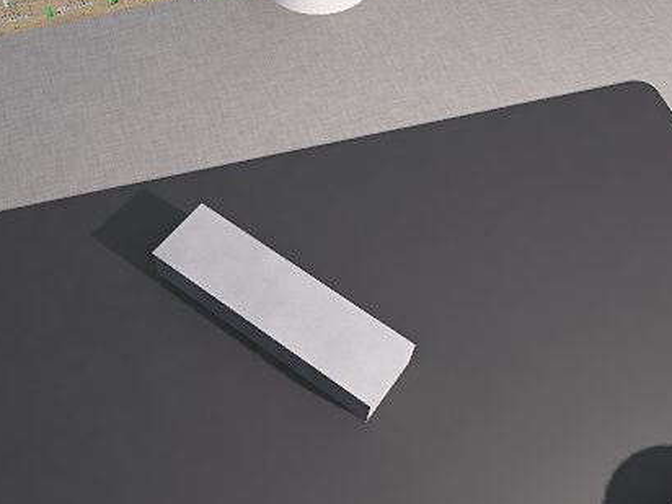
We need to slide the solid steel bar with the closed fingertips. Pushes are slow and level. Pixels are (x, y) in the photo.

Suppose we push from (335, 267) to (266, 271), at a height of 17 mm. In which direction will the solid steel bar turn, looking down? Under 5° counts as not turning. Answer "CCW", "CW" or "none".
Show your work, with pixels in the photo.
In the photo, it goes mostly left.
The center of mass is at (280, 307).
The push's line passes above the center of mass.
Pushing left, above the center of mass, turns it counterclockwise.
Answer: CCW
